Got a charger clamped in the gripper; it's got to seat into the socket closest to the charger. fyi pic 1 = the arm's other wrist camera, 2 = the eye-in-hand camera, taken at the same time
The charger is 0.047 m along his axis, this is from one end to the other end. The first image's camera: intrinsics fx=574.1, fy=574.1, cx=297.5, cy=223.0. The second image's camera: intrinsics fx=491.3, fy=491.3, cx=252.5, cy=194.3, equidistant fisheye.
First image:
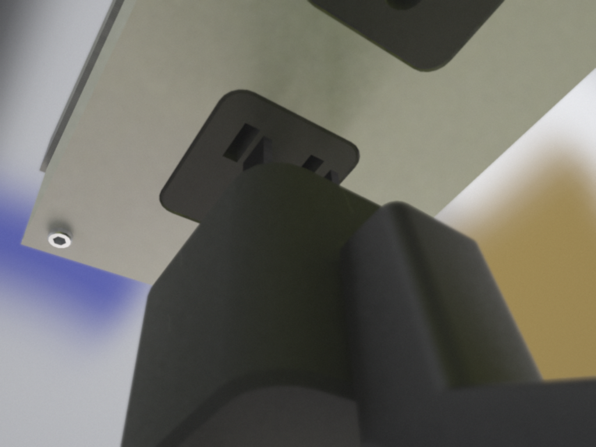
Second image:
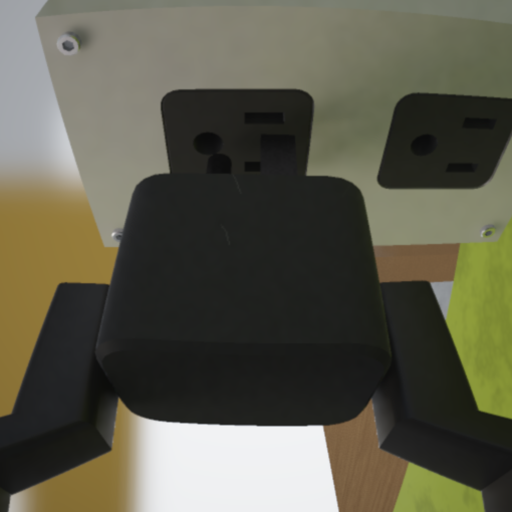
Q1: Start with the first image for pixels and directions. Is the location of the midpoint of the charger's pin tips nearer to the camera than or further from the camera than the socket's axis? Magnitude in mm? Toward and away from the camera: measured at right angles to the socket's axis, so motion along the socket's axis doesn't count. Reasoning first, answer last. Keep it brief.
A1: The first image: tip at [274, 186], socket at [258, 178]
The second image: tip at [249, 161], socket at [237, 143]
Let g be the gap along the axis, d the offset away from the first image's camera, and s the offset to the right in the first image
s ≈ 2.6 mm
In the first image it looks 1.5 mm out along the axis: 0.65 g + 0.76 d - 0.02 s = 1.5
In the second image it looks 2.4 mm across the axis (right is positive): -0.81 d + 0.59 s = 2.4
Solving: g = 3.6 mm, d = -1.1 mm
So: Nearer, 1.1 mm
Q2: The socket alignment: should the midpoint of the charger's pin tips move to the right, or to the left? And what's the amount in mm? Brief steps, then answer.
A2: Tip at [274, 186], socket at [258, 178]
Gap along the axis ≈ 3.6 mm
Pushed straight in, it lands at [272, 173]
Its miss has a component of 15.1 px to the right
Scale that way ≈ 5.83 px/mm
Offset = 15.1 / 5.83 = 2.6 mm
So: Left, 2.6 mm
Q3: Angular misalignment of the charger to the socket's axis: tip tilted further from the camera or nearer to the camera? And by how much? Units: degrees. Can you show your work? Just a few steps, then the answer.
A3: Tip at [274, 186]
30 mm back along its center line: [277, 339]
If it were straight, that would be at [288, 338]
The difference has a component of 0.7 px further from the camera
At about 4.37 px/mm, that's 0.7 / 4.37 = 0.2 mm
Its tail end leans asin(0.2 / 30) = 0° that way
So: 0 degrees
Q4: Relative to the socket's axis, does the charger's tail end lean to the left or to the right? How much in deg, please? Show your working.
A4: Tip at [274, 186]
30 mm back along its center line: [277, 339]
If it were straight, that would be at [288, 338]
The difference has a component of 11.4 px to the left
At about 7.7 px/mm, that's 11.4 / 7.7 = 1.5 mm
Its tail end leans asin(1.5 / 30) = 3° that way, so its tip points to the right
So: Left, 3 degrees
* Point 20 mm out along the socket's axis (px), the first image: [264, 266]
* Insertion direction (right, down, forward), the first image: [-0.09, -0.70, 0.71]
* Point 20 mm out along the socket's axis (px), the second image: [237, 221]
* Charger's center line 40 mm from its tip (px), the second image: [244, 348]
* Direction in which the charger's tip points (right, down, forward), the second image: [0.02, -0.71, 0.71]
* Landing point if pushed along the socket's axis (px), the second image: [249, 149]
